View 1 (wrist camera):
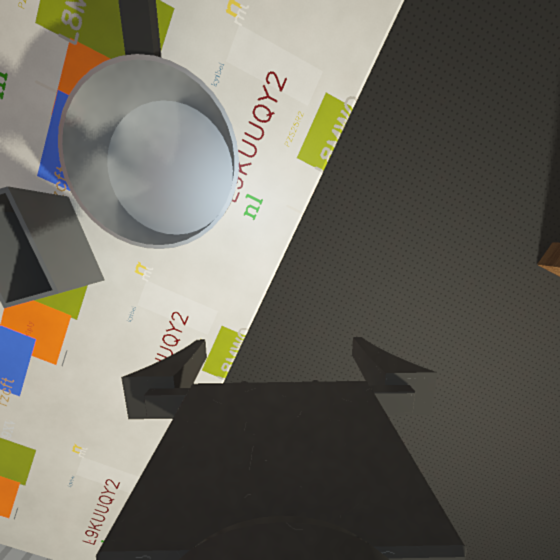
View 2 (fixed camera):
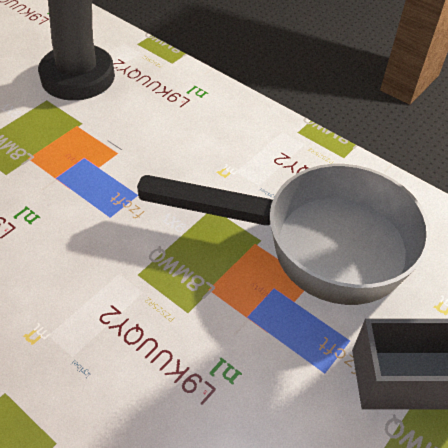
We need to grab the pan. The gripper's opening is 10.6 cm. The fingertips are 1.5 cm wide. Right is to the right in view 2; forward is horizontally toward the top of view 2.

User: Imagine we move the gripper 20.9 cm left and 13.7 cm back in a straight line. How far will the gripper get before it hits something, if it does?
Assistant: All the way
